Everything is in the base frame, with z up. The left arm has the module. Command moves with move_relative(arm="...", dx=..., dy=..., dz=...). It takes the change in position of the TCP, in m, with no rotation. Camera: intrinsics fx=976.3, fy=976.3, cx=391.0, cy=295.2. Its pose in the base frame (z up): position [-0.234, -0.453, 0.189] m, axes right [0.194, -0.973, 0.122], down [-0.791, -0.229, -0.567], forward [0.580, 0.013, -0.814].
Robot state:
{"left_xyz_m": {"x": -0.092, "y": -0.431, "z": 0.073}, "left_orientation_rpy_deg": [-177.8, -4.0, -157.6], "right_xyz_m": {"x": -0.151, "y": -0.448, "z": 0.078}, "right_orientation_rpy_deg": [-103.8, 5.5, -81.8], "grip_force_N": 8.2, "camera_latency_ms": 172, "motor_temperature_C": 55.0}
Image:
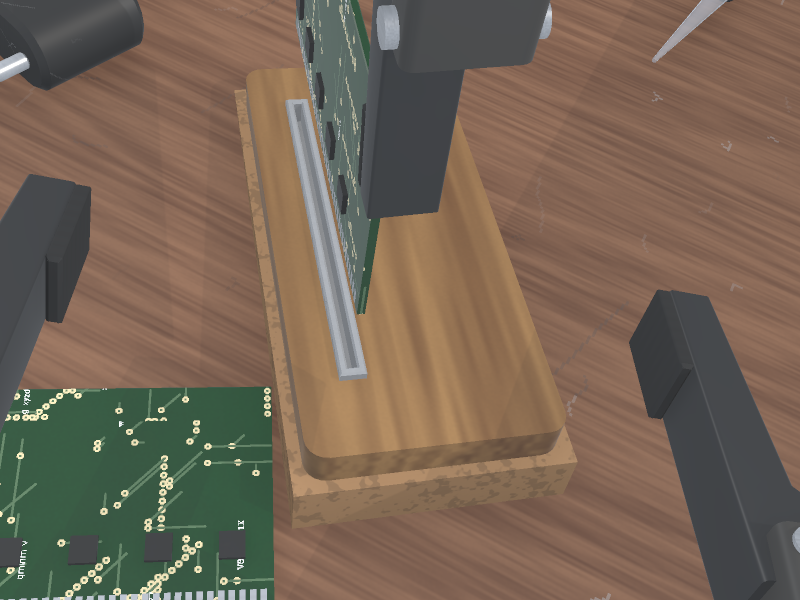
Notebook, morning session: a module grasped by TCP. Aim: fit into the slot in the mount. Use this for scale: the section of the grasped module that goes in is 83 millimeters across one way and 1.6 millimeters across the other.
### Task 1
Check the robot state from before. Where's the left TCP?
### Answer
{"x": -0.092, "y": -0.431, "z": 0.073}
